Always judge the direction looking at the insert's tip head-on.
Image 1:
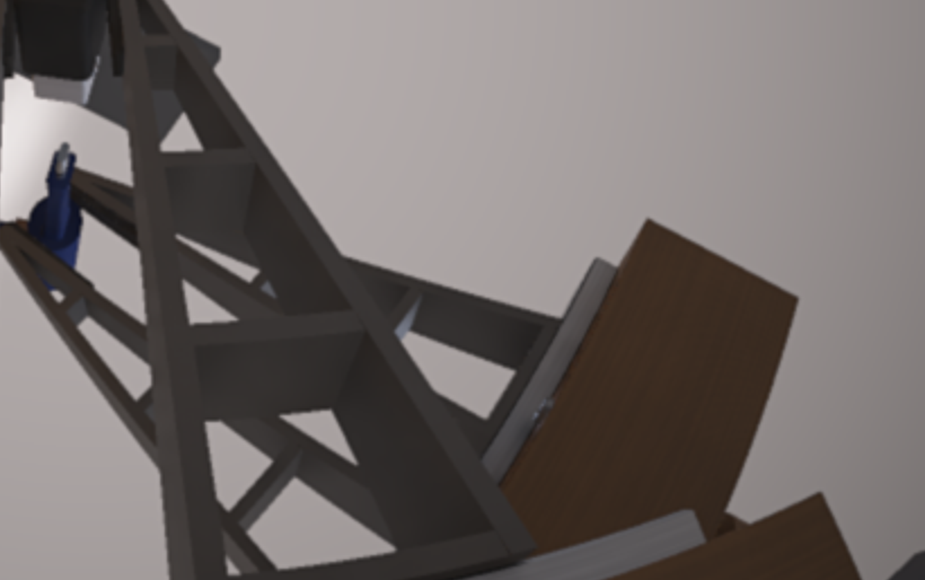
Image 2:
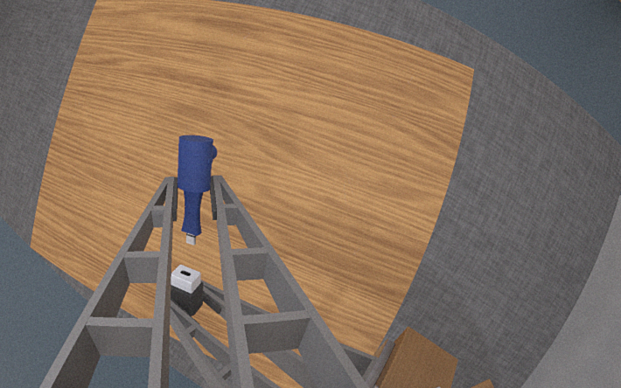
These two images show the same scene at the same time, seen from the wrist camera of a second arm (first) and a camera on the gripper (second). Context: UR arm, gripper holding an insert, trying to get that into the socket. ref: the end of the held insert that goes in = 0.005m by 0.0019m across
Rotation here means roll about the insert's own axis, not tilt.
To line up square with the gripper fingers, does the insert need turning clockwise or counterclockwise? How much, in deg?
31° clockwise

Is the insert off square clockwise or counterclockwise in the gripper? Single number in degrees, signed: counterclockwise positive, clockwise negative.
+31
